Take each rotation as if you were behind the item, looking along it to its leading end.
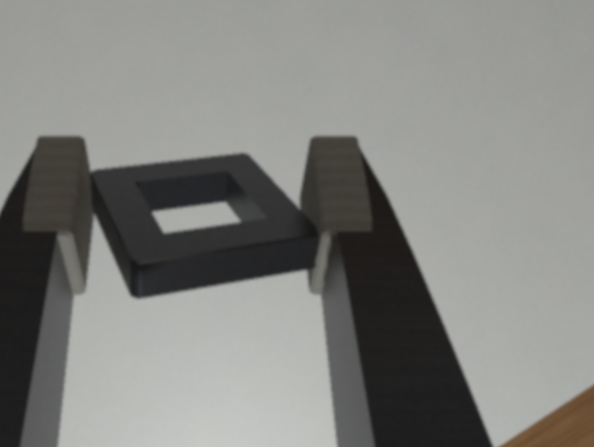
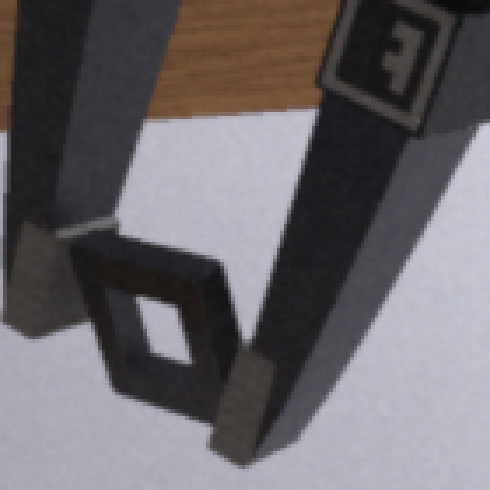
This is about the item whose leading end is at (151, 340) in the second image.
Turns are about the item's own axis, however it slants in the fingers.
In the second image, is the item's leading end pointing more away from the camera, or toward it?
Toward
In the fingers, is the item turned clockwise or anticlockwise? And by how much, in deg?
Clockwise, 19.3°
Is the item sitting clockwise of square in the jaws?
Yes
